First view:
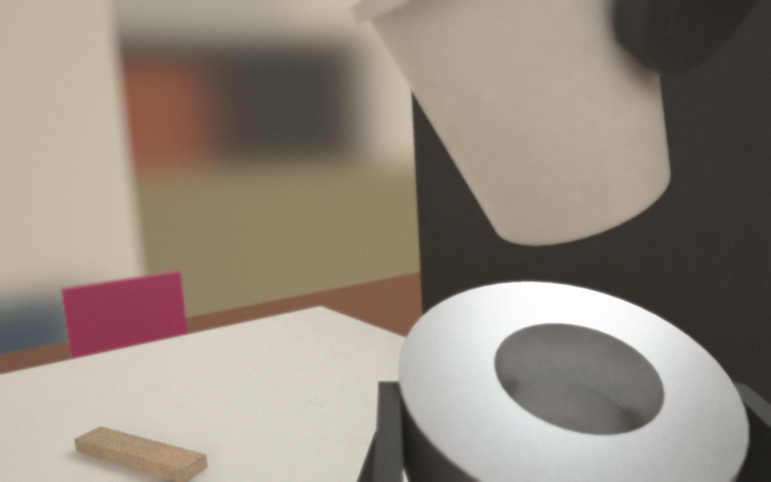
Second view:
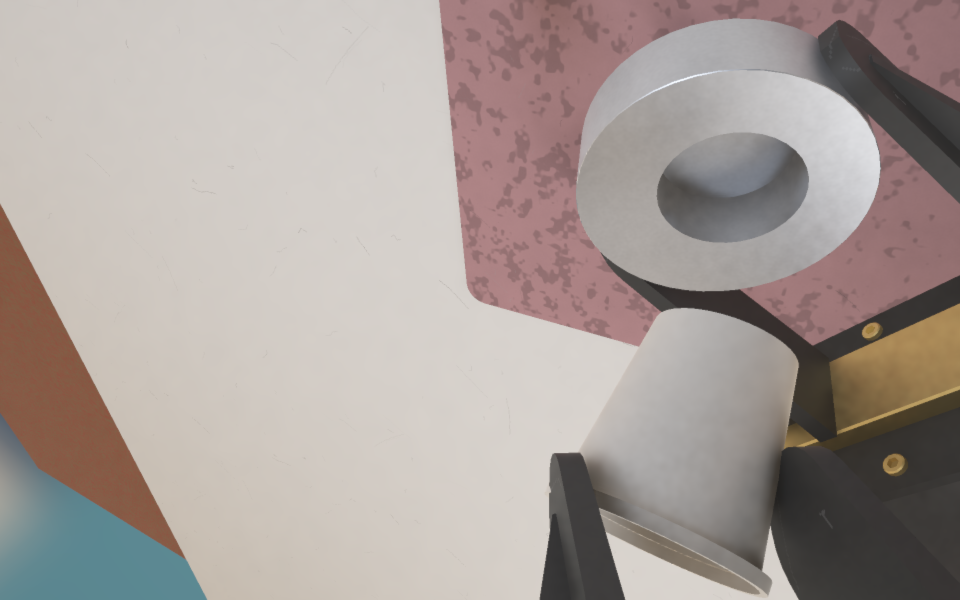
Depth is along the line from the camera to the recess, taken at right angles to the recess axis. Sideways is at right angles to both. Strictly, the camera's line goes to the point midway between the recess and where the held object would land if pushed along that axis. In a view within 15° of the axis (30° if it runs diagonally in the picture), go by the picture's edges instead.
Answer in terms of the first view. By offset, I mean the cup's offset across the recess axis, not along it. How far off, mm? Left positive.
4 mm
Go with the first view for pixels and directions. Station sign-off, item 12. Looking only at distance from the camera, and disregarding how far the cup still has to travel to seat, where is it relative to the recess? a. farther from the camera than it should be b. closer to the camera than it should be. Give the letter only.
b
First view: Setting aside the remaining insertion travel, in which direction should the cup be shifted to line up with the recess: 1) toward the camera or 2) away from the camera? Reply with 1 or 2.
2
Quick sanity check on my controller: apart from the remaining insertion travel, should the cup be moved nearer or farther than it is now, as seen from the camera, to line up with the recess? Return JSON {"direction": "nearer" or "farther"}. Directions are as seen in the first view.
{"direction": "farther"}
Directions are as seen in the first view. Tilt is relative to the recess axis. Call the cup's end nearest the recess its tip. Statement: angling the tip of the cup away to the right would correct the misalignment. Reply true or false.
false
